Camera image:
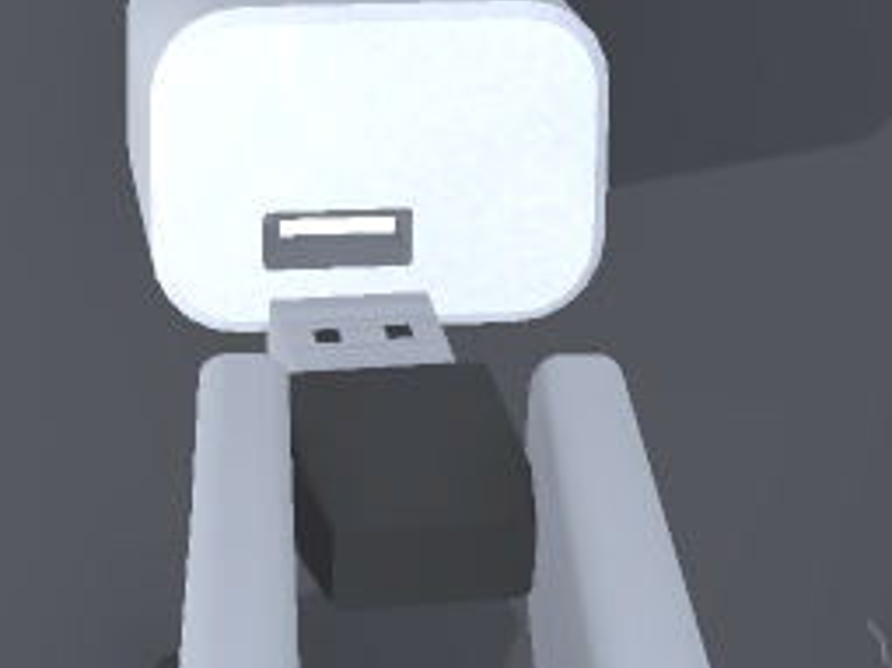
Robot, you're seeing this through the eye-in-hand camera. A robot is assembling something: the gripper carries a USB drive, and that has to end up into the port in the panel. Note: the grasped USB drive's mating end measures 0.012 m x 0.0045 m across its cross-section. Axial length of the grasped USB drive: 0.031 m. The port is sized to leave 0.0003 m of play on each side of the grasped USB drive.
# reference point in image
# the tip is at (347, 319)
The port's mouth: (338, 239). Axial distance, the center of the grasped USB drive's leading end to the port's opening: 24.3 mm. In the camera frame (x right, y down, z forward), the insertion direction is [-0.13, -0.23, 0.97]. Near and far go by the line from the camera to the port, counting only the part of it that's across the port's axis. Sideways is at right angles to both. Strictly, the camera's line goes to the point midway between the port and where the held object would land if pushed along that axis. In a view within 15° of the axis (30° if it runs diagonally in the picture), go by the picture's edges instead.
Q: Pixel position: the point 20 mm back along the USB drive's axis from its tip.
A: (401, 471)
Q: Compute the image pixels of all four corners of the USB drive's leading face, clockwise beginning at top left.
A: (268, 298), (427, 289), (424, 341), (266, 350)
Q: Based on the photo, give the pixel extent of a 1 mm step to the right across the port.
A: 12.1
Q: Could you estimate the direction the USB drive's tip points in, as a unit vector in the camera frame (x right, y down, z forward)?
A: [-0.17, -0.41, 0.89]
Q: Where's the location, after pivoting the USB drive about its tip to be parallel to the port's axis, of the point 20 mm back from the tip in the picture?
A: (387, 419)
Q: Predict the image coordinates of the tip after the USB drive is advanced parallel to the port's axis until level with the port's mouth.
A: (306, 219)
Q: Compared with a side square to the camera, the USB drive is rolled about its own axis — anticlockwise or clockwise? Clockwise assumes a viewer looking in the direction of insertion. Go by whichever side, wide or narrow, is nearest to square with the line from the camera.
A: clockwise
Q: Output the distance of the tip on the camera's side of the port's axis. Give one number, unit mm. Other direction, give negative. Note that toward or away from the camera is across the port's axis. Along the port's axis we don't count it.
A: 2.6
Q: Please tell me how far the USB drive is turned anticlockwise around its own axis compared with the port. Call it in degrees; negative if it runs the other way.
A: 0
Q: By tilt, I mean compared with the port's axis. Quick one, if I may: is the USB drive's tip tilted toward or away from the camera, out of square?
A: Toward
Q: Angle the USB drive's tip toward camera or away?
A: away
